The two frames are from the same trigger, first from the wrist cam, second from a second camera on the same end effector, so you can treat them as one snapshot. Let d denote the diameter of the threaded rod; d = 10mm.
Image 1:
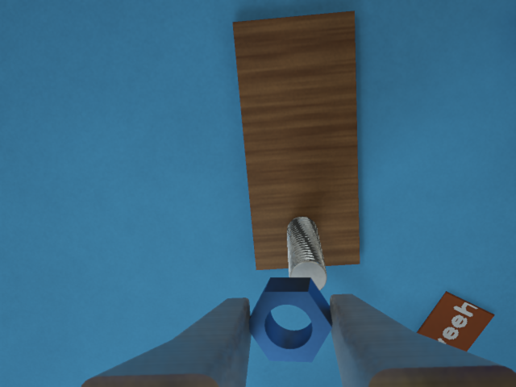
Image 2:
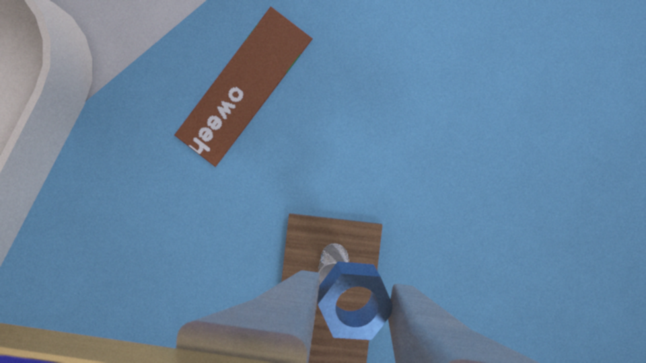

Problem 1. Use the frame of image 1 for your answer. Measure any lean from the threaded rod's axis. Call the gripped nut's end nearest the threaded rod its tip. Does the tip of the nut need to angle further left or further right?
Further left
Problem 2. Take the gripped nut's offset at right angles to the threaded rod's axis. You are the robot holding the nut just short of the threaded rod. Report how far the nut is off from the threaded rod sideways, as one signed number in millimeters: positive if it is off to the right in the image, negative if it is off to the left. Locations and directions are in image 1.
-5 mm
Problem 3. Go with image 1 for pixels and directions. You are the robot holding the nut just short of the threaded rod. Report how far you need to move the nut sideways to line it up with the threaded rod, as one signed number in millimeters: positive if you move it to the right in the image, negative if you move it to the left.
+5 mm
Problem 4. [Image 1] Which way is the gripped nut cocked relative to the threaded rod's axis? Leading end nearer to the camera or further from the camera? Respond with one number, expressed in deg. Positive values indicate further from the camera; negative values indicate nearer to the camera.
+7.3
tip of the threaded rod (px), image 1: (308, 278)
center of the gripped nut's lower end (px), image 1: (292, 309)
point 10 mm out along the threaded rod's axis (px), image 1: (311, 298)
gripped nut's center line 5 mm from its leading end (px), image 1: (290, 319)
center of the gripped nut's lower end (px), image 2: (351, 292)
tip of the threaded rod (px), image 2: (333, 279)
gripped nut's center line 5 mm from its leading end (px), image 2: (354, 300)
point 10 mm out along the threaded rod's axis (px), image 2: (333, 288)
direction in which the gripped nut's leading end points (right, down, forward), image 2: [-0.09, -0.16, 0.98]
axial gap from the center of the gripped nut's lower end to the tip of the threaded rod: 13 mm
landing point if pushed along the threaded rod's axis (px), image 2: (349, 278)
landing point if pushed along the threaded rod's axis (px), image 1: (290, 281)
